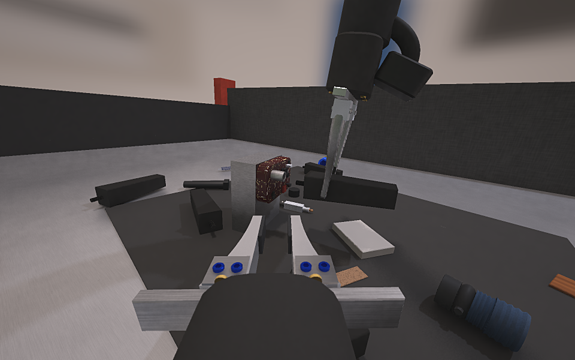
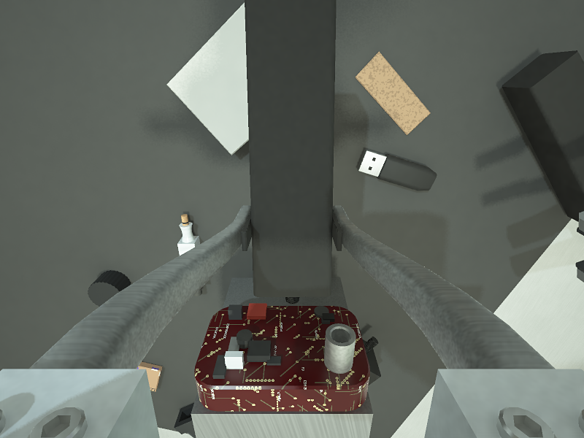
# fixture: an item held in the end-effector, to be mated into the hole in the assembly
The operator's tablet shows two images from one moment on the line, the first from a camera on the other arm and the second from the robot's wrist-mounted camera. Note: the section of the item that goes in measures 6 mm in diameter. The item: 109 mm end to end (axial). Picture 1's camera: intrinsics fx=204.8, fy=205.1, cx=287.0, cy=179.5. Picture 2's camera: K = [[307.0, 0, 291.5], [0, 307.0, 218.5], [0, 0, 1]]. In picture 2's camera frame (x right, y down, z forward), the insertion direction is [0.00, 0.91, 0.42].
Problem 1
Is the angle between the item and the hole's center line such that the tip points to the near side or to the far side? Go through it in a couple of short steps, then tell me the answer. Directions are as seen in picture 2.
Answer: Tip at [292, 299]
50 mm back along its center line: [291, 187]
If it were straight, that would be at [292, 185]
The difference has a component of 1.9 px to the near side
At about 0.97 px/mm, that's 1.9 / 0.97 = 2.0 mm
Its tail end leans asin(2.0 / 50) = 2° that way, so its tip points to the far side
=> far side
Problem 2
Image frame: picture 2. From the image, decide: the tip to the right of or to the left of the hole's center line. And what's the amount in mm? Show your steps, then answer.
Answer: Tip at [292, 299], hole at [340, 334]
Gap along the axis ≈ 8.3 mm
Pushed straight in, it lands at [292, 315]
Its miss has a component of 48.9 px left
Scale that way ≈ 2.43 px/mm
Offset = 48.9 / 2.43 = 20.1 mm
=> 20.1 mm left
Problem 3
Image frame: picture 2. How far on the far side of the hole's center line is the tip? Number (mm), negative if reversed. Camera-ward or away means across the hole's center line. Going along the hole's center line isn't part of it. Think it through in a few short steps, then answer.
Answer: Picture 2: tip at [292, 299], hole at [340, 334]
Picture 1: tip at [296, 182], hole at [284, 176]
Let g be the gap along the axis, d the offset away from picture 2's camera, and s the offset to the right in picture 2
s ≈ -20.1 mm
In picture 2 it looks 10.6 mm out along the axis: 0.71 g + 0.7 d + 0.08 s = 10.6
In picture 1 it looks 4.3 mm across the axis (down is positive): 0.98 d + 0.22 s = 4.3
Solving: g = 8.4 mm, d = 8.9 mm
=> 8.9
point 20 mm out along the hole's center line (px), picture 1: [301, 179]
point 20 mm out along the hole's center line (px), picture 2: [344, 293]
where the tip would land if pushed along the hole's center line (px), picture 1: [289, 181]
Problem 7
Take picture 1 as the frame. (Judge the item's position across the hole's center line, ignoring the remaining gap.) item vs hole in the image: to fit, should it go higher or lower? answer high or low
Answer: high
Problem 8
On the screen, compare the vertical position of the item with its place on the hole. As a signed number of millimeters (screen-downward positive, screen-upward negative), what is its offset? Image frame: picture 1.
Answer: +4.1 mm
